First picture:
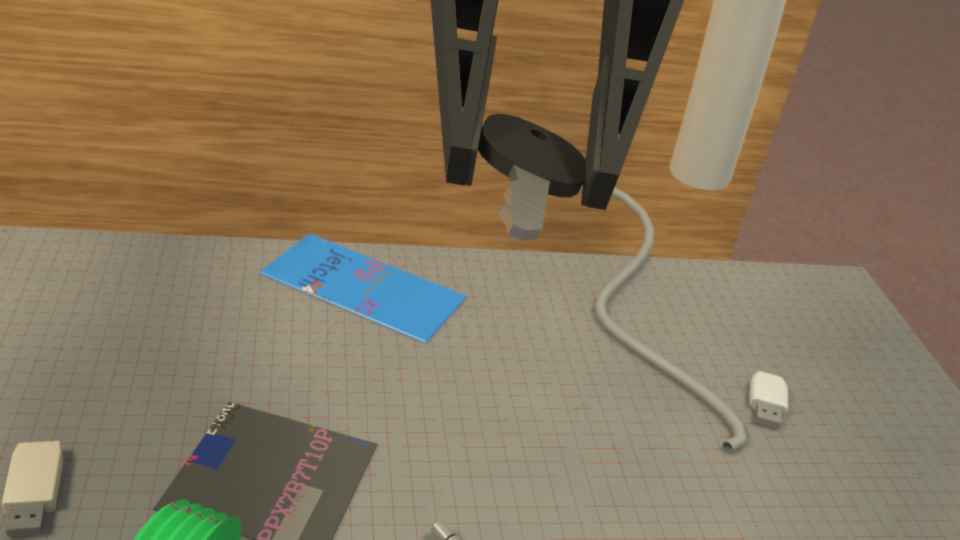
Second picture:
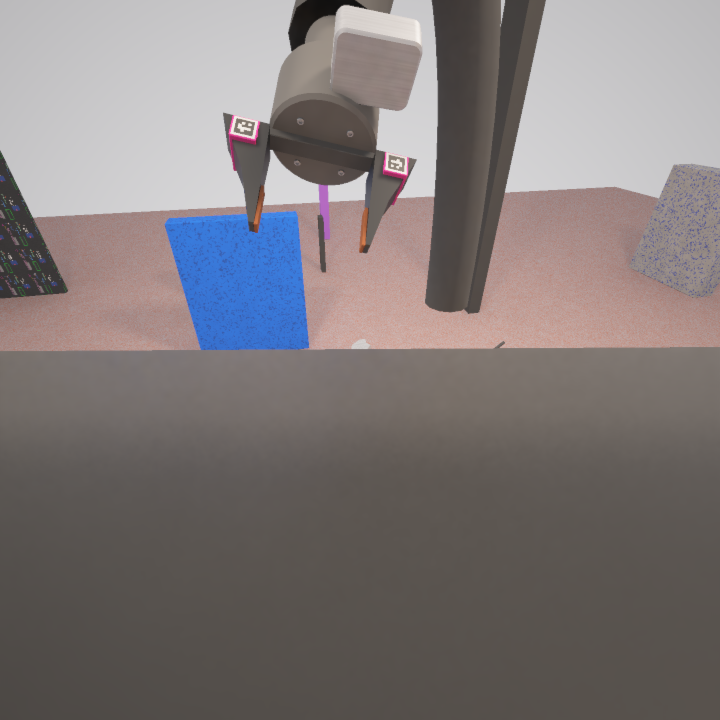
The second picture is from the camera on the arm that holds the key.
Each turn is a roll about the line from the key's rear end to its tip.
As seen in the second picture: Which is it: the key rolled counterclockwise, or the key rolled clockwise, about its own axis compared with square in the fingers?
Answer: Counterclockwise
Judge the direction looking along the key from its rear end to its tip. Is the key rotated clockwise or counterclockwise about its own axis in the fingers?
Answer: Counterclockwise
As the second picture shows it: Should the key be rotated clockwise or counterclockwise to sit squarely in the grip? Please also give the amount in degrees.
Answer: 15 deg clockwise
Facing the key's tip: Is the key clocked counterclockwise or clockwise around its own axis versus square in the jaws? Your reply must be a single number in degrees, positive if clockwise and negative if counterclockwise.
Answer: 15
